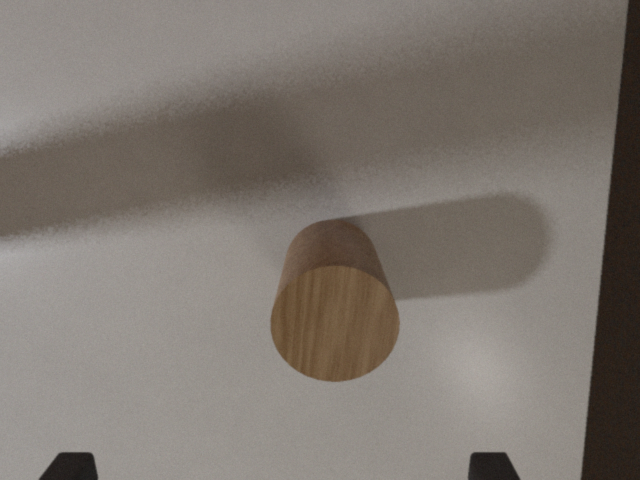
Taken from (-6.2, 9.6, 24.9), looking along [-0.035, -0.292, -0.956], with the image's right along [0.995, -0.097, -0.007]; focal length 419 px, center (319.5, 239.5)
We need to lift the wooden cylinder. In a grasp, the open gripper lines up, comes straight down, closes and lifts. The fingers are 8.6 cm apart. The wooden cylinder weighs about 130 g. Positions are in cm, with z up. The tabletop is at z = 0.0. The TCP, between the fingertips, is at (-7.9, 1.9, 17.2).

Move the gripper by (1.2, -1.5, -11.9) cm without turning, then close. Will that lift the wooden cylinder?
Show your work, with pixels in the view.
Open fingertips: (247, 299) and (415, 298)
Their height above the table: 5.3 cm
Way in: clear.
The fingers overlap it by 2.7 cm from their tips.
Width at the pads: 5.7 cm
Once gripped, the pads press on it head-on.
Weight: about 130 g
Center of mass: (332, 290), 0.1 cm horizontally from the middle of where it's gripped
The pads can hold that.
Answer: Yes

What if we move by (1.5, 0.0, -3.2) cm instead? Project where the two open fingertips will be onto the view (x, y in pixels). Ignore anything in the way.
(199, 377) and (483, 376)

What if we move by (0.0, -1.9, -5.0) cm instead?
(182, 394) and (421, 394)

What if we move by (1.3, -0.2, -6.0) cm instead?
(216, 337) and (450, 336)

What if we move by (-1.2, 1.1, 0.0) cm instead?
(32, 431) and (413, 431)

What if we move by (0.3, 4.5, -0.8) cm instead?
(78, 272) and (470, 270)

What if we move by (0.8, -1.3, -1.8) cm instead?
(168, 449) and (476, 449)
